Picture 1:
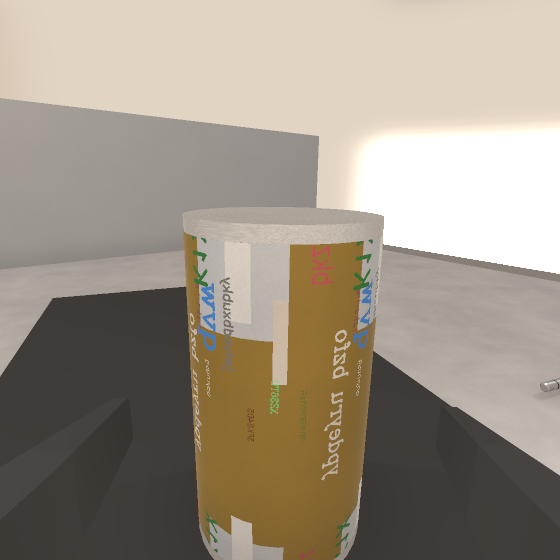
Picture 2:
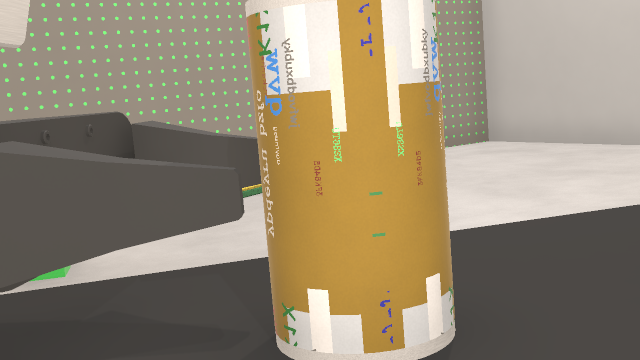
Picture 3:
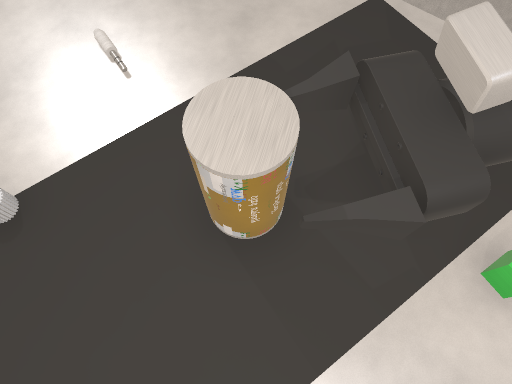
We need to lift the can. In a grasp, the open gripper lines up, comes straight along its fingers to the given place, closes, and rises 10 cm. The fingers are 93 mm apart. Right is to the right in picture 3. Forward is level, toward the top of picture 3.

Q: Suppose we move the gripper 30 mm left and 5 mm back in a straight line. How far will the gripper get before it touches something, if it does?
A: All the way
